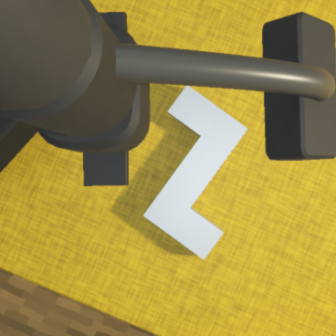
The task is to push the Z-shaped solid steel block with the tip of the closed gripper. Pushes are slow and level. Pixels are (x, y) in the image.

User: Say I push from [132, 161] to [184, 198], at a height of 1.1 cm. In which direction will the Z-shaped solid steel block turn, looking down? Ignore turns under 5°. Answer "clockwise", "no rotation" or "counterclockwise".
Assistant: counterclockwise
